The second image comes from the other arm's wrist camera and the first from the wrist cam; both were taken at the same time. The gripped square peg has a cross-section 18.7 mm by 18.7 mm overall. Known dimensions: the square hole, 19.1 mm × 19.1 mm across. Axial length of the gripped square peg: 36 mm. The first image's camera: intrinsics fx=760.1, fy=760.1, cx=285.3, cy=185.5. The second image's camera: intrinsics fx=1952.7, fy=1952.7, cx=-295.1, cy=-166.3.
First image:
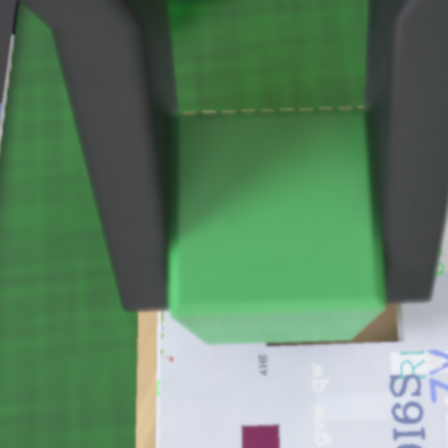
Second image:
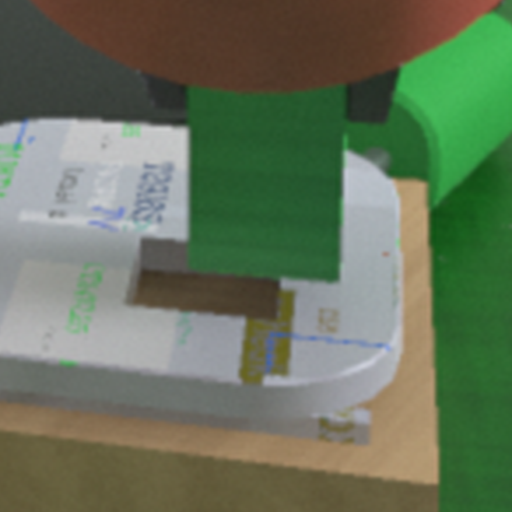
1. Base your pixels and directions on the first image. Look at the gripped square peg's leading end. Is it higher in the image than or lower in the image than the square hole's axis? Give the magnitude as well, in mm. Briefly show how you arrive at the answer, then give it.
Tip at x=276, y=272, square hole at x=331, y=275
Gap along the axis ≈ 5.4 mm
Pushed straight in, it lands at x=277, y=278
Its miss has a component of 2.9 px toward the bottom of the picture
Scale that way ≈ 7.03 px/mm
Offset = 2.9 / 7.03 = 0.4 mm
Answer: 0.4 mm lower
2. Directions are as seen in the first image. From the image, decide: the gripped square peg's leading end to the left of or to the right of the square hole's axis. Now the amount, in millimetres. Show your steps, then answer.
Tip at x=276, y=272, square hole at x=331, y=275
Gap along the axis ≈ 5.4 mm
Pushed straight in, it lands at x=277, y=278
Its miss has a component of 54.7 px left
Scale that way ≈ 7.07 px/mm
Offset = 54.7 / 7.07 = 7.7 mm
Answer: 7.7 mm left
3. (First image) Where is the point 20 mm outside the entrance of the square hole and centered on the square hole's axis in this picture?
x=342, y=247
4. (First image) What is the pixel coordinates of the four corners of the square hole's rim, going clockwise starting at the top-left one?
x=262, y=212, x=394, y=207, x=404, y=342, x=266, y=346
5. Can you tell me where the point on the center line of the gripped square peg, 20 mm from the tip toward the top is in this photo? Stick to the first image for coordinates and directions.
x=275, y=242
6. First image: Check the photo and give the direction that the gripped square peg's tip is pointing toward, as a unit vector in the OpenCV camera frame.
[-0.01, 0.27, 0.96]
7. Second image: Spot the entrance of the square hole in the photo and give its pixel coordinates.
x=205, y=276
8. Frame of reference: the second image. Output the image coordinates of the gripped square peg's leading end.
x=266, y=245
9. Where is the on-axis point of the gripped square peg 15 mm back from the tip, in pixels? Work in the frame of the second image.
x=268, y=140
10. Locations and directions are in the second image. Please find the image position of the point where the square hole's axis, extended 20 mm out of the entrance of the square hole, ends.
x=206, y=139
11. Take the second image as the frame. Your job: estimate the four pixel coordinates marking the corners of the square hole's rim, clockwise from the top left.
x=140, y=236, x=283, y=249, x=276, y=321, x=123, y=305
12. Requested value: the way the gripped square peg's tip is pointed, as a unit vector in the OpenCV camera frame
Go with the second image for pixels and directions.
[0.07, 0.96, 0.28]
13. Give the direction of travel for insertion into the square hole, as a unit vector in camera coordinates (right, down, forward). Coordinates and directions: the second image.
[0.07, 0.96, 0.28]
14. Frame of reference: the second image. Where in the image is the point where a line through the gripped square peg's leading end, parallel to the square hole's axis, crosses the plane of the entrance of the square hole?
x=266, y=282
